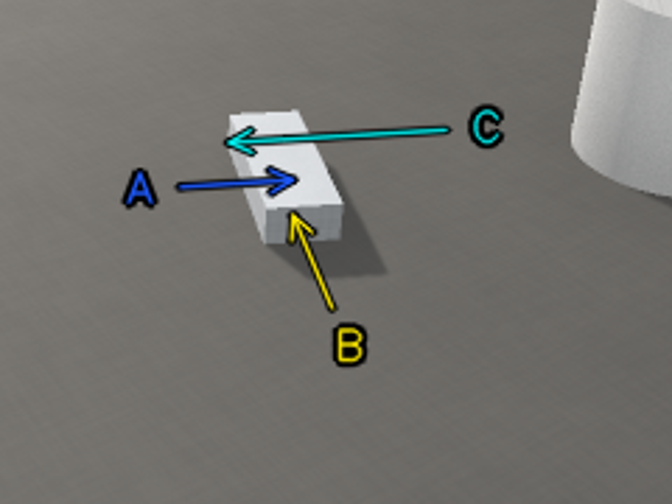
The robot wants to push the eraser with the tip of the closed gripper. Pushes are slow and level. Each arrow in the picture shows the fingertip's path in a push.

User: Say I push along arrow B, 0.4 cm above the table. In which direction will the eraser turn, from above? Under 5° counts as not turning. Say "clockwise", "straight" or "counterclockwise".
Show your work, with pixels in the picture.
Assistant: The push goes from (332, 308) to (293, 216).
In the picture, it goes mostly up.
The center of mass is at (281, 173). Projected to the push's height, it's at (281, 178).
The push's line passes through the center of mass.
Pushing up, through the center of mass, slides it with almost no turn.
Answer: straight
